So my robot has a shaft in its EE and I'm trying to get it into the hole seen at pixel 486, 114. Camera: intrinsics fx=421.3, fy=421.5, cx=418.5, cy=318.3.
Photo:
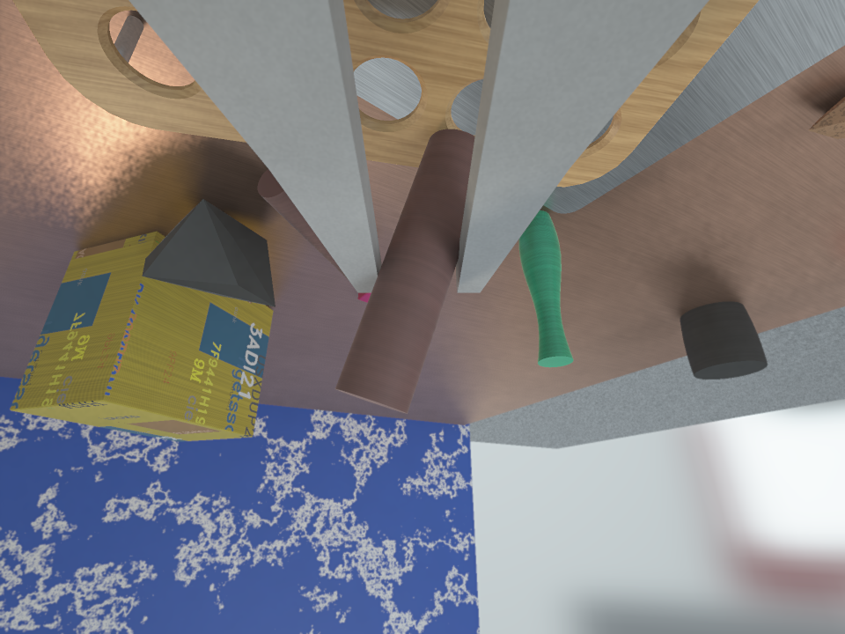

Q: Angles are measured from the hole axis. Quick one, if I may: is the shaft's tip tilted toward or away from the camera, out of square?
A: Toward
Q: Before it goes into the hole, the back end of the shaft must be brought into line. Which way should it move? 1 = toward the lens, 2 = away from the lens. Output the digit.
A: 1
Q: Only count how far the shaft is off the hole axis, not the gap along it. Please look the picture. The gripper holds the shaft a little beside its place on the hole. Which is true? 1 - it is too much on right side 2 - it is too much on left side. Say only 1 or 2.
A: 2
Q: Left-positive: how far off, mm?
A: 9.1 mm
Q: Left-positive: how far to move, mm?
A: -9.1 mm
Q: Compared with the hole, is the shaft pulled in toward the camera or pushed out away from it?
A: Pushed out
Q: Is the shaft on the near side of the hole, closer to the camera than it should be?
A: No
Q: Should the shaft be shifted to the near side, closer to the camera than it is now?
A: Yes
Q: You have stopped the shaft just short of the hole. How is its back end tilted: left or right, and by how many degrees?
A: Left, 20°
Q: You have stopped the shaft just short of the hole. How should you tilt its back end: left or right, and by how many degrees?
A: Right, 20°
